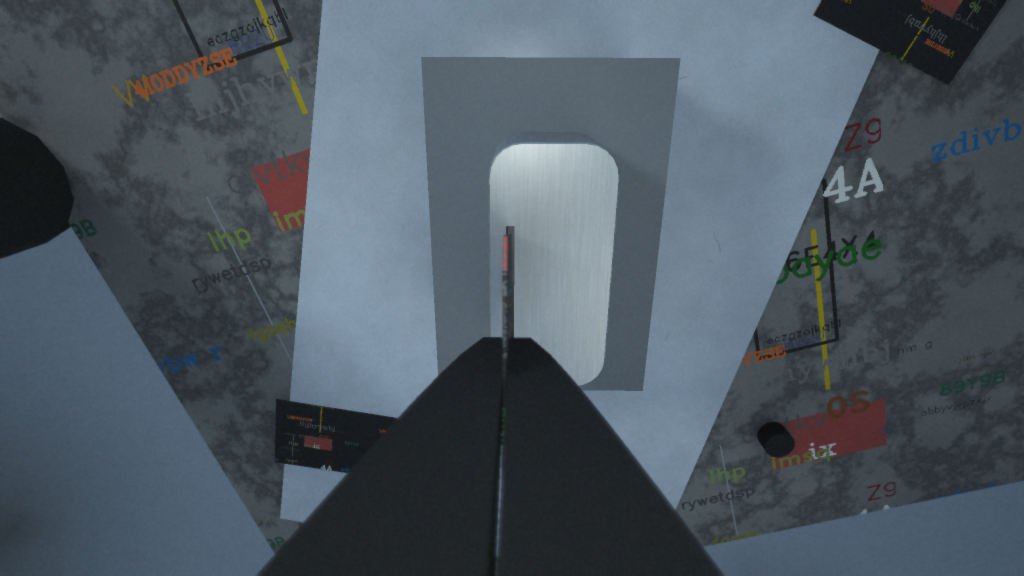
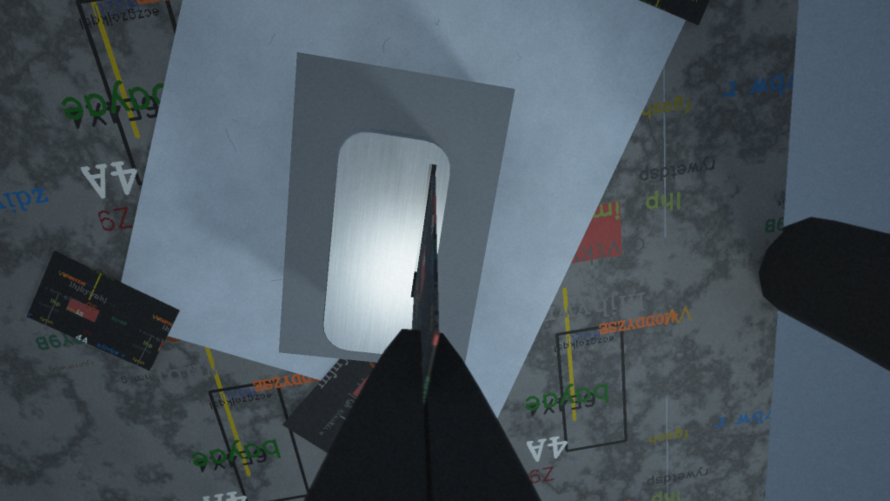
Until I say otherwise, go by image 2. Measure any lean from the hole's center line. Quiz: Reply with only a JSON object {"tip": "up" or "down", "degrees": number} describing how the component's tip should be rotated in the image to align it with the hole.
{"tip": "down", "degrees": 15}
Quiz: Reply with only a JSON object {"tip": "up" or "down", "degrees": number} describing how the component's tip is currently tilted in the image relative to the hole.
{"tip": "up", "degrees": 15}
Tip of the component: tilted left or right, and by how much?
Right by 2°
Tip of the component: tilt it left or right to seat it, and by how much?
Left by 2°
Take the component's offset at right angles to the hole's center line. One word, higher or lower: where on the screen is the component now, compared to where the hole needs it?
higher
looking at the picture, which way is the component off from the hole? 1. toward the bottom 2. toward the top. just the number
2
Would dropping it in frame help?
Yes
